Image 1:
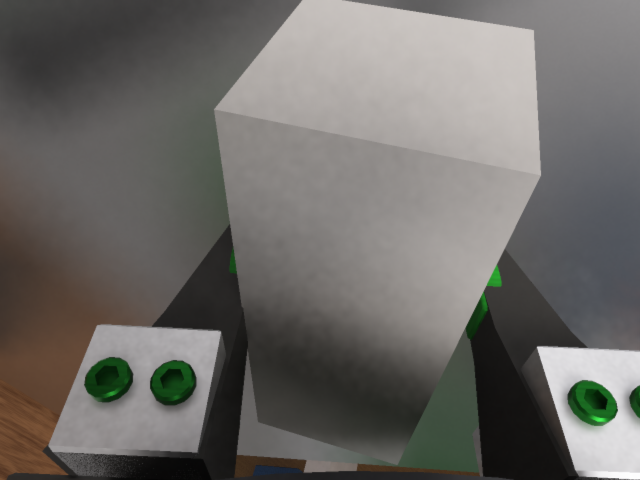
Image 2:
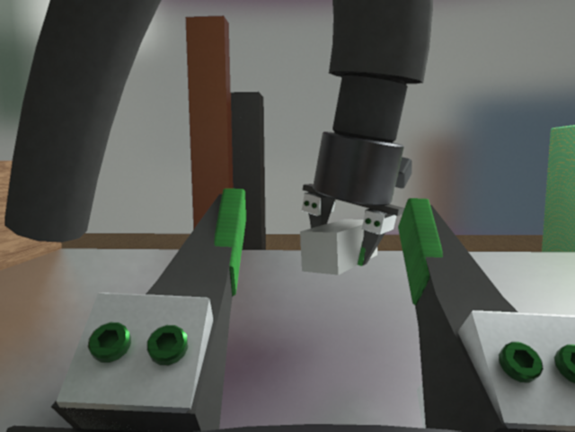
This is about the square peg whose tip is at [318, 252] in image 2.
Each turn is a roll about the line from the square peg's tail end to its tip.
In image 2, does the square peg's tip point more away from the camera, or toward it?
toward
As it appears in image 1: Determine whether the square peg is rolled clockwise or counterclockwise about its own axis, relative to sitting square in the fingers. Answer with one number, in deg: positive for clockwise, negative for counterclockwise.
14
